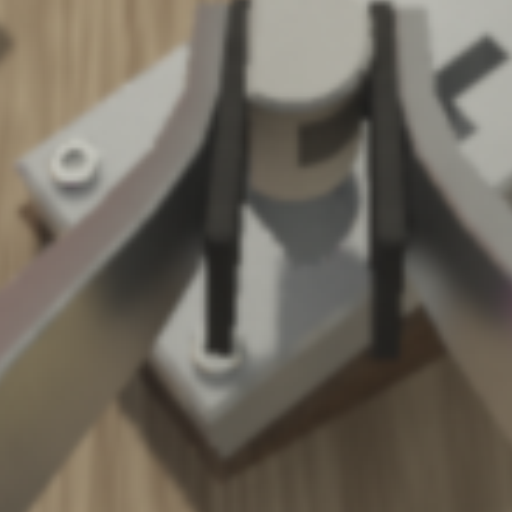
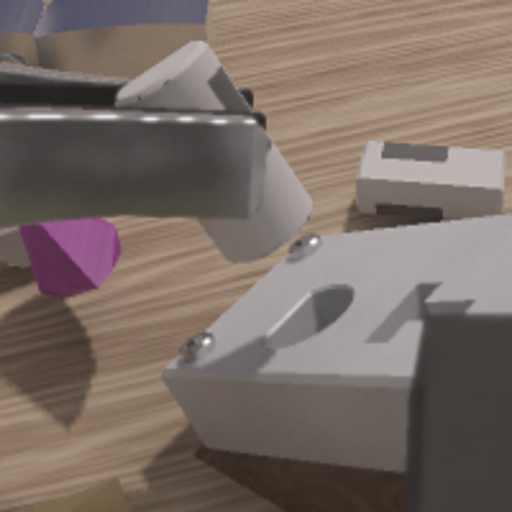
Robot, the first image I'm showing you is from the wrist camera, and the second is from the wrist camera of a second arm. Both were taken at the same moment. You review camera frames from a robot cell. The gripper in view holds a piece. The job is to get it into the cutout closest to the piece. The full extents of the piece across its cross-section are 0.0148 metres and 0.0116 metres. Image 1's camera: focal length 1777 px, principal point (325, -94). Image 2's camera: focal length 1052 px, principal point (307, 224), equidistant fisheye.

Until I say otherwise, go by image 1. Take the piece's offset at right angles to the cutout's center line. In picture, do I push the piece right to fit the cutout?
No
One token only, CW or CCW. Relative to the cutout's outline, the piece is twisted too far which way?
CW
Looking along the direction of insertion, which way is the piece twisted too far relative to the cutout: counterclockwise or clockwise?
clockwise
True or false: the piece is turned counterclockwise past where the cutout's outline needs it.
False
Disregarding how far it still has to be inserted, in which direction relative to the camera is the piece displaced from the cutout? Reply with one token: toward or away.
away
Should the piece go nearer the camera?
Yes
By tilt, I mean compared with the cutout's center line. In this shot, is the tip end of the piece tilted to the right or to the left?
It's tilted to the left.
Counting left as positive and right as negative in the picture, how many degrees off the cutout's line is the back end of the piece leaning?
-3°
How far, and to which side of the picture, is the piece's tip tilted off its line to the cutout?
3° to the left
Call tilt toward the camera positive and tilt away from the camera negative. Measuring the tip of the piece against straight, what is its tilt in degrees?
-5°
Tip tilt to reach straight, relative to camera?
5° toward the camera.
